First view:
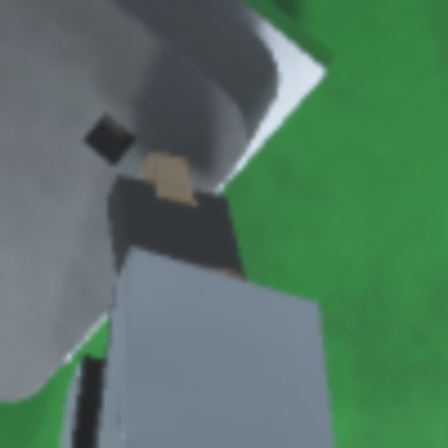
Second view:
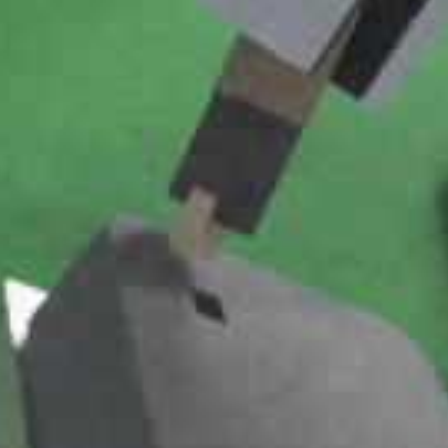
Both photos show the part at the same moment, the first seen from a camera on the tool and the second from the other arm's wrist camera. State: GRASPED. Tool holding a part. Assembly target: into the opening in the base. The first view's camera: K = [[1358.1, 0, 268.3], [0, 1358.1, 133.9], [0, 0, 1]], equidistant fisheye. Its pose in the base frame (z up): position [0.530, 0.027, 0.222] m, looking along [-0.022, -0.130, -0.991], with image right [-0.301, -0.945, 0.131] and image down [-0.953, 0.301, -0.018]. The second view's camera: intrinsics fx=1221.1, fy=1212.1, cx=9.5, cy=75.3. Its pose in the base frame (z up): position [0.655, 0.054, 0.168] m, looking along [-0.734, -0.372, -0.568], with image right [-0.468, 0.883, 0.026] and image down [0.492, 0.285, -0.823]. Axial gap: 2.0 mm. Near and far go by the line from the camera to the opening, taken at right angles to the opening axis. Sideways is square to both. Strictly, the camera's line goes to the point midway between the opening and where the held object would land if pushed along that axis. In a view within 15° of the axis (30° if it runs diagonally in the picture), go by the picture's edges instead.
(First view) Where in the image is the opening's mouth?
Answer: x=109, y=139
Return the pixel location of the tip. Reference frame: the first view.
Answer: x=161, y=168
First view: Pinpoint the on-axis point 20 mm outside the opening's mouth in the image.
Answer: x=57, y=204
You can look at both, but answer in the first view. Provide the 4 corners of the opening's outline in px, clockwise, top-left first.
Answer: x=104, y=111, x=137, y=139, x=114, y=167, x=81, y=140
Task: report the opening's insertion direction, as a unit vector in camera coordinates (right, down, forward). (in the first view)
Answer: [0.20, -0.37, 0.91]
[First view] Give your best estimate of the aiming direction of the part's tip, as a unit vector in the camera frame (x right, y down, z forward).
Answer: [-0.18, -0.62, 0.77]
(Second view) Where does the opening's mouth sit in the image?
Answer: x=208, y=305
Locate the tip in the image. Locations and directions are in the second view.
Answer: x=190, y=253
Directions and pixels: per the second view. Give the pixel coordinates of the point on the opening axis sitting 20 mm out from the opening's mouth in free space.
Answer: x=297, y=209
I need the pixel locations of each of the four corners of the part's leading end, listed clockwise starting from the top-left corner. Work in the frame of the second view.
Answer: x=168, y=242, x=190, y=250, x=212, y=263, x=190, y=255
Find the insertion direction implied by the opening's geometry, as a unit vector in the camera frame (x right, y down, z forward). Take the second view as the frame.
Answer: [-0.52, 0.73, 0.45]
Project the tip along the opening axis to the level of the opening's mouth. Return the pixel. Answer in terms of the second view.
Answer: x=181, y=262
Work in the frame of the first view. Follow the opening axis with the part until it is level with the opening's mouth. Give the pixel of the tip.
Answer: x=165, y=162
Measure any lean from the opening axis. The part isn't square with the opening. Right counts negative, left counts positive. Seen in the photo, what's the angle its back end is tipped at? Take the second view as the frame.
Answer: 17°
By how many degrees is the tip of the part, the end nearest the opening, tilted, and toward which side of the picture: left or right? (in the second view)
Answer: 17° to the right
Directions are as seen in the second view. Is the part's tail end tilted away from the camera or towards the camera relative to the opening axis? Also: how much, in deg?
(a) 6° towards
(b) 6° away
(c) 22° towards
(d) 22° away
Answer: d
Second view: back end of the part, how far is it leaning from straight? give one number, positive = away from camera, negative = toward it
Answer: +22°
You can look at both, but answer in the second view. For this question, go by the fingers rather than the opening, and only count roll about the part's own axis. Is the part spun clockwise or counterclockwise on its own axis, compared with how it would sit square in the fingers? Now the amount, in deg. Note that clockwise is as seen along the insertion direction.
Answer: Can't tell exactly from this view: somewhere between 17° clockwise and 13° counterclockwise. I'd look again from closer, or from another side.
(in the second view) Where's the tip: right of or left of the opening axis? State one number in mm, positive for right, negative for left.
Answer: -6.7
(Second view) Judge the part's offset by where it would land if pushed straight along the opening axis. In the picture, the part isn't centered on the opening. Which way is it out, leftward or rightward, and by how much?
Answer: Leftward, 6.7 mm
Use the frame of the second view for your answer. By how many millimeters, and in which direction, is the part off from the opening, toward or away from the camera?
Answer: 4.2 mm away from the camera
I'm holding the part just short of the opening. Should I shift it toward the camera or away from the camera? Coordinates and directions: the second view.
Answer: I should shift it toward the camera.
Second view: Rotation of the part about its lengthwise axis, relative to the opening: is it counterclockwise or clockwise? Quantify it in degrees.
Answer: Hard to tell from this view: probably between 0° and 30° counterclockwise. A closer look or another angle would help.
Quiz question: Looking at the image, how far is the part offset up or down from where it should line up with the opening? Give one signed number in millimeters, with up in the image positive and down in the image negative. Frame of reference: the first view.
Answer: -2.5 mm
